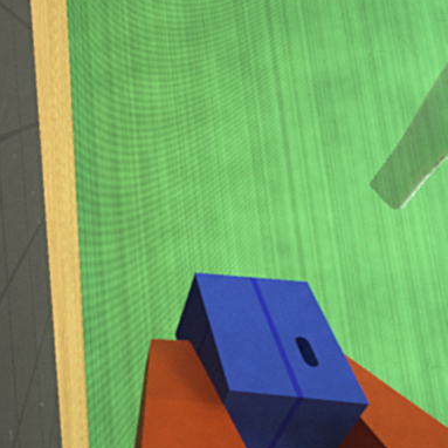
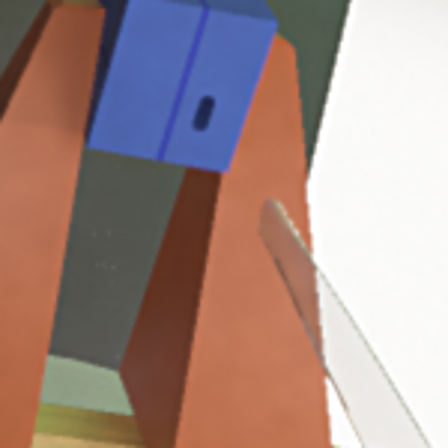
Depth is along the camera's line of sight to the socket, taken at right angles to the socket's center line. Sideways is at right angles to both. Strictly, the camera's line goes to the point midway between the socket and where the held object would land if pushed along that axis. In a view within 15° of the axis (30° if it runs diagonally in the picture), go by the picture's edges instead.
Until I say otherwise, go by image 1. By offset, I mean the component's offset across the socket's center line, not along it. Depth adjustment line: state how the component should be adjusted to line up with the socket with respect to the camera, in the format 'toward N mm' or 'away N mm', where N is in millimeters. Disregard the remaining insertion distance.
toward 1.8 mm
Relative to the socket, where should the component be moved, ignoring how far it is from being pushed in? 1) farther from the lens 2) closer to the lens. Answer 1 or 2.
2
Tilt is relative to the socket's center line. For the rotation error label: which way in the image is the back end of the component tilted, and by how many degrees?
Right, 6°
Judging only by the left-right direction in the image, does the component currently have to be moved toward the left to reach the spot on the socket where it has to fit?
No
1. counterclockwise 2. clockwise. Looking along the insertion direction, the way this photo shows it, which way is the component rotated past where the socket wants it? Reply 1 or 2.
1
